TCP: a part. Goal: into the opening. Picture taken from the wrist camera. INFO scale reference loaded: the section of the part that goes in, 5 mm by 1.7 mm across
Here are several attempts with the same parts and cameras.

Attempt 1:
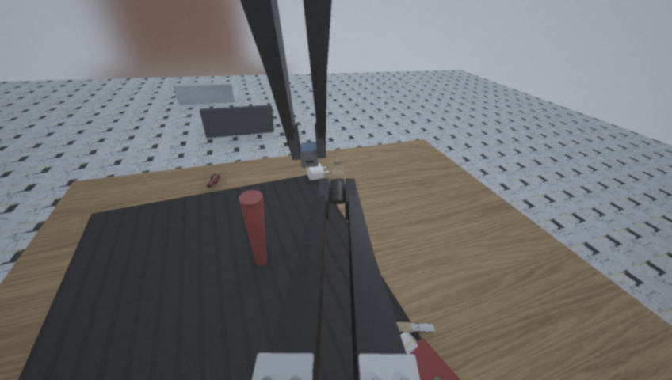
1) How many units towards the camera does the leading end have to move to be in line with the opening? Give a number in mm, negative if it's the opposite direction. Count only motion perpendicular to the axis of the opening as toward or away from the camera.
-1.6

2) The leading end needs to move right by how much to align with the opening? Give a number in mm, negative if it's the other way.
-20.4

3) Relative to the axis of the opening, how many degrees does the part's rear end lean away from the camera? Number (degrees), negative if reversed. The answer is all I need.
2.2

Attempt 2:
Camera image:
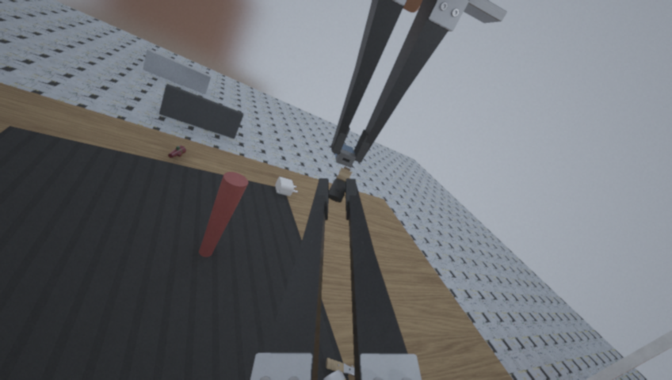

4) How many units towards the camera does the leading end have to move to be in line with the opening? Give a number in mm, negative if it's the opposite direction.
1.8

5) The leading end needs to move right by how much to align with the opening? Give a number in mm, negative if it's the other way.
0.5

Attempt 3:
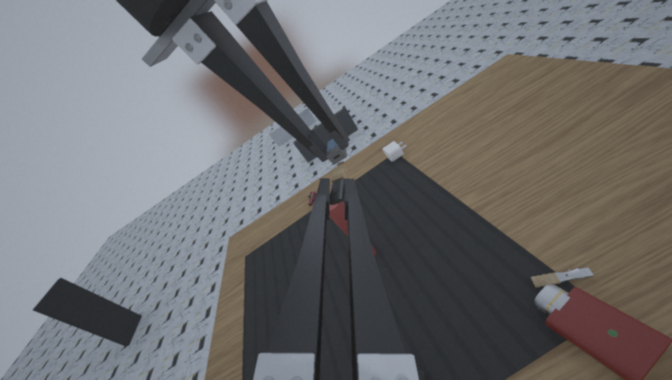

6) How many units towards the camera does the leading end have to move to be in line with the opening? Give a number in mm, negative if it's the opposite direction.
-1.7

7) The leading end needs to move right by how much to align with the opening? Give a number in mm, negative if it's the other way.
-3.3

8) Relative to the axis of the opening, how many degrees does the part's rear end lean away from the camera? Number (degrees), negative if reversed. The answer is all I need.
-0.4

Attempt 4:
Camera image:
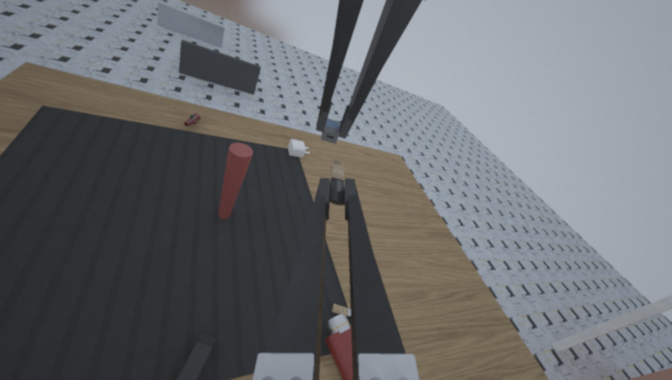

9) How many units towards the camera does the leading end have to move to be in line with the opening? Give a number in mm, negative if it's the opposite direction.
4.4

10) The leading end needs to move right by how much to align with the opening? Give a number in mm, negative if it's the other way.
-5.9

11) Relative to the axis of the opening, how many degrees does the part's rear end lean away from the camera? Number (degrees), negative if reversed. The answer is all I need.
1.2

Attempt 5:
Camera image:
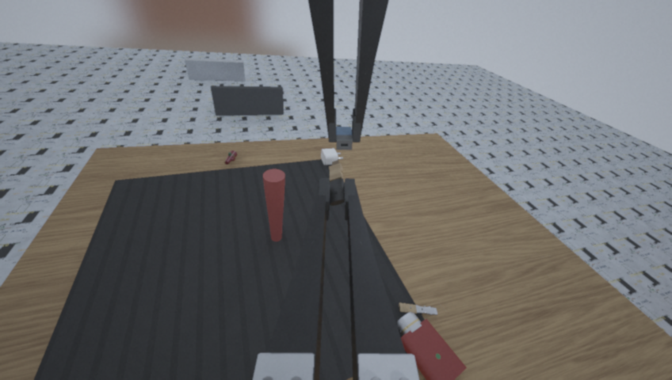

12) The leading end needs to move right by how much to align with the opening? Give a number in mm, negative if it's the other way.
7.0

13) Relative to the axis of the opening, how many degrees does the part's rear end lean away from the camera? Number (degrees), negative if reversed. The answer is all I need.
1.1

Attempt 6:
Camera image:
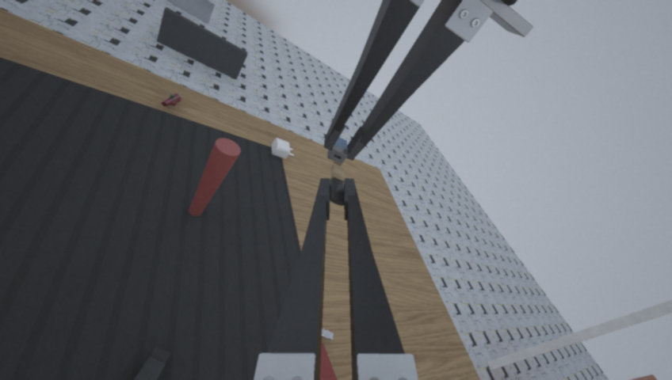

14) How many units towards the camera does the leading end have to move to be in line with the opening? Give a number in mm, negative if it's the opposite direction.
-0.3

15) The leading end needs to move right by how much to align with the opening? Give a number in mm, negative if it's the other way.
0.0

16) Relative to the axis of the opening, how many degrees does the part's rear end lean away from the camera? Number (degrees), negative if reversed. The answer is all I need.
0.0

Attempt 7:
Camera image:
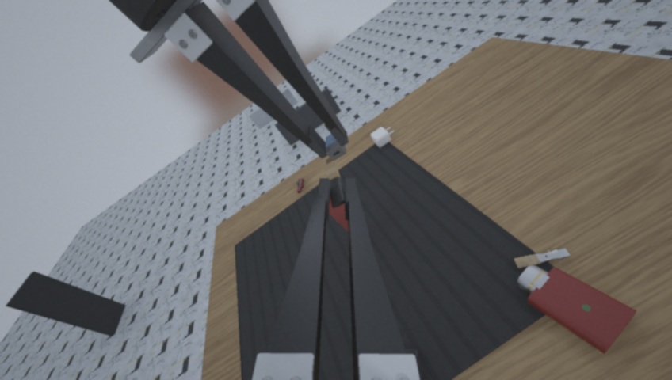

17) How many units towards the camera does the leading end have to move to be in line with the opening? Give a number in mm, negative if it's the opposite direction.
-4.1

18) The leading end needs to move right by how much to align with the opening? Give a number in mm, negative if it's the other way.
5.4

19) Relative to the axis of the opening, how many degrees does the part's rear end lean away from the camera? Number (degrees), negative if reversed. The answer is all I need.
3.5

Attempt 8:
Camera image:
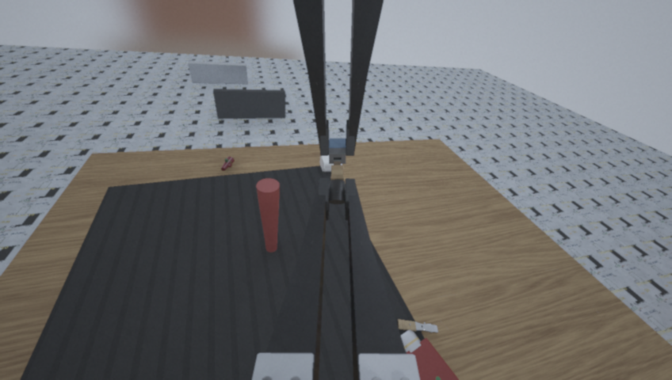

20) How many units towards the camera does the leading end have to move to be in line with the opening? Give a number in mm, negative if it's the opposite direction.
0.0

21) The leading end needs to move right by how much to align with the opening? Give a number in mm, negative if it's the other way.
0.0

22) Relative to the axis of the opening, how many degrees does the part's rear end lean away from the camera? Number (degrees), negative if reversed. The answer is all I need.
0.0
